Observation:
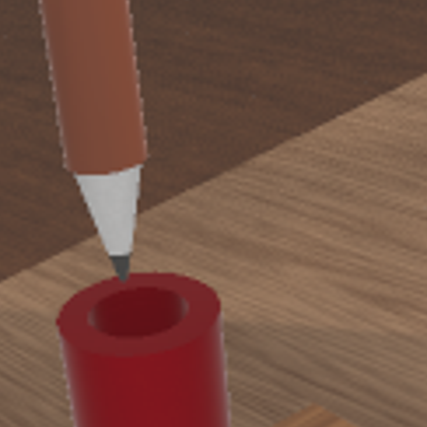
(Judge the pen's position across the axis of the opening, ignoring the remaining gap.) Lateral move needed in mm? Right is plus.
1 mm
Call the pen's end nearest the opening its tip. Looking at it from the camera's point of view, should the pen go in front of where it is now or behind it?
behind
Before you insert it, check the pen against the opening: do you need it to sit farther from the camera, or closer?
Farther
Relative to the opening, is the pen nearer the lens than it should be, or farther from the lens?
Nearer
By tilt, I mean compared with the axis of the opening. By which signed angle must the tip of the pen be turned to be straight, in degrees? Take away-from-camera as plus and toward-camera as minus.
+3°
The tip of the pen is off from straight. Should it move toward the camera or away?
away
